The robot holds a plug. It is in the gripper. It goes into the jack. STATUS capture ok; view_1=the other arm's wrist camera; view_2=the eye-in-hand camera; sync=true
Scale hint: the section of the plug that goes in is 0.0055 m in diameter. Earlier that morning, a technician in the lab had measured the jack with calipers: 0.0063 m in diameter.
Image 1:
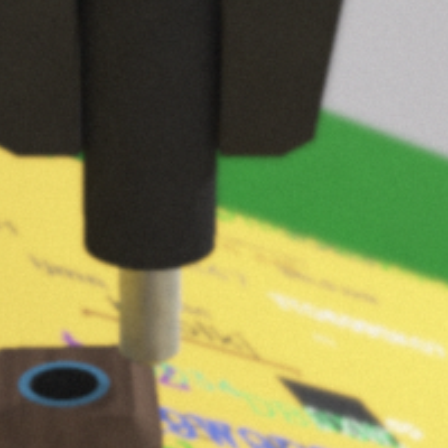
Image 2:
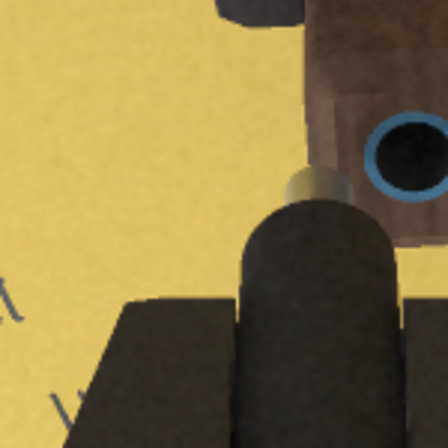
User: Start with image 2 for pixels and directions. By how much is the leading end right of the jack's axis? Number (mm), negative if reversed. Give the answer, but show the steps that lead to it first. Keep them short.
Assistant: Leading end at [318, 191], jack at [414, 156]
Gap along the axis ≈ 1.8 mm
Pushed straight in, it lands at [318, 179]
Its miss has a component of 96.7 px left
Scale that way ≈ 12.64 px/mm
Offset = 96.7 / 12.64 = 7.7 mm
So: -7.7

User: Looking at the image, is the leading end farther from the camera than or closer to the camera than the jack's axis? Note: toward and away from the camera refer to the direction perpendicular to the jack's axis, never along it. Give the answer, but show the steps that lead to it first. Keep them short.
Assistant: Image 2: leading end at [318, 191], jack at [414, 156]
Image 1: leading end at [149, 355], jack at [63, 383]
Let g be the gap along the axis, d the offset away from image 2's camera, and s the offset to the right in image 2
s ≈ -7.7 mm
In image 2 it looks 2.1 mm out along the axis: 0.49 g + 0.87 d + 0.04 s = 2.1
In image 1 it looks 2.3 mm out along the axis: 0.87 g + 0.49 d + 0.01 s = 2.3
Solving: g = 1.7 mm, d = 1.8 mm
So: farther
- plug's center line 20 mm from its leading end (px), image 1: [149, 145]
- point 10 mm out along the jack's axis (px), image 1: [61, 282]
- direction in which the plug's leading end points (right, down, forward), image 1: [0.02, 0.91, 0.41]
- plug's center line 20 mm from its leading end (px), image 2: [318, 336]
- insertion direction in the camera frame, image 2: [0.00, -0.34, 0.94]
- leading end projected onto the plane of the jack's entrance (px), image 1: [149, 373]

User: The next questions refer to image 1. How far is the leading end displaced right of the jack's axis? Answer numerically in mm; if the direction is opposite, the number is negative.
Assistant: +7.6

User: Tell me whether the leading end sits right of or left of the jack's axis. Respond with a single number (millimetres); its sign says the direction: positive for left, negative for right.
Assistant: -7.6
